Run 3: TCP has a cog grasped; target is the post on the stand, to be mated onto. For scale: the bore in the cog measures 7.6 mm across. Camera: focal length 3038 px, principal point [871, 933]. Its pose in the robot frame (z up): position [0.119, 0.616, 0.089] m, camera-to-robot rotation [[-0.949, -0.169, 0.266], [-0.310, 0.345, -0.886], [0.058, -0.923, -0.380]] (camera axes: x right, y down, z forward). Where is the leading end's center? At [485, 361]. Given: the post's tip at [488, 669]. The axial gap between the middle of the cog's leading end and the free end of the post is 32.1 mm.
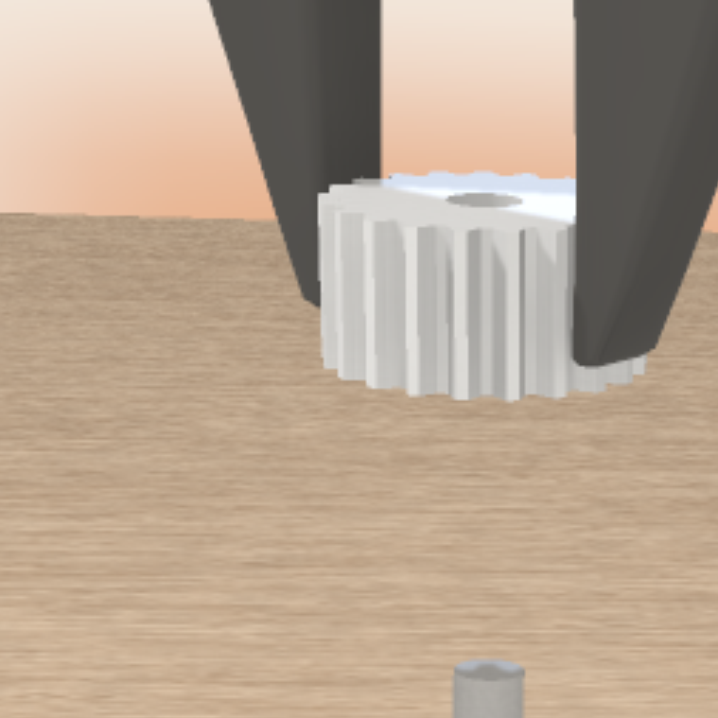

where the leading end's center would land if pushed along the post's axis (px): [482, 669]
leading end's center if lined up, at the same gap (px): [492, 361]
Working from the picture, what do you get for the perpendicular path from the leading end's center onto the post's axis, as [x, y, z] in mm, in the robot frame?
[-0.6, -0.2, 0.0]
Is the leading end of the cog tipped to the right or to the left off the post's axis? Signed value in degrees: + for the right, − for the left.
1
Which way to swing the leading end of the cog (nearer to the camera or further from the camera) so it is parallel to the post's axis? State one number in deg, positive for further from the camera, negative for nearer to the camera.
-1
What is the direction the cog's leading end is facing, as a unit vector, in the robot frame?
[0.00, -0.02, -1.00]
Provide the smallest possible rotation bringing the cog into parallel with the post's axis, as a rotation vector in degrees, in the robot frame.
[1, 0, 0]
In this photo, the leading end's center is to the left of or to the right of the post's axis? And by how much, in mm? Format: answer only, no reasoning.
1 mm left
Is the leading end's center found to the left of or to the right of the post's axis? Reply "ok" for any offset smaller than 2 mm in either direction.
ok
